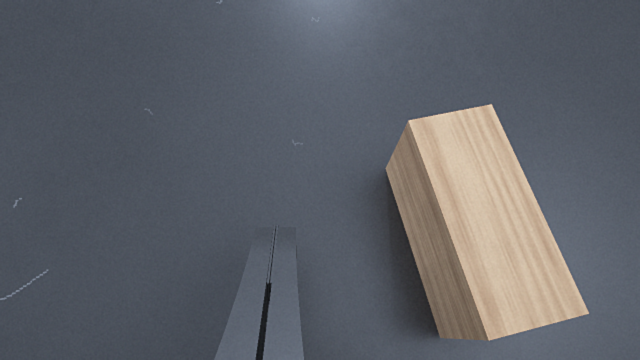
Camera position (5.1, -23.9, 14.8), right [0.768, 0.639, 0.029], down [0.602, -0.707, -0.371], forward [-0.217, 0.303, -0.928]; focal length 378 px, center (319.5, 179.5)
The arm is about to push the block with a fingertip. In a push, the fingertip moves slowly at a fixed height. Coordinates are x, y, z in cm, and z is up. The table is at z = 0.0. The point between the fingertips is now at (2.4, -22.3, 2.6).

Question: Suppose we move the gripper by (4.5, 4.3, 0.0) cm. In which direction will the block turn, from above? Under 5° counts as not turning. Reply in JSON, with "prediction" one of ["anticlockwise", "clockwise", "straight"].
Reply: {"prediction": "straight"}

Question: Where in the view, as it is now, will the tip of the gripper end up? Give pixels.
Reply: (461, 222)

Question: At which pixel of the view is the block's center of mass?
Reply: (465, 225)

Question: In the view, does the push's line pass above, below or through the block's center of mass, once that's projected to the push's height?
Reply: Through it

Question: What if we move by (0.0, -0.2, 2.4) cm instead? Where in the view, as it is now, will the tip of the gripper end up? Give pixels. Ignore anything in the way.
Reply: (264, 219)
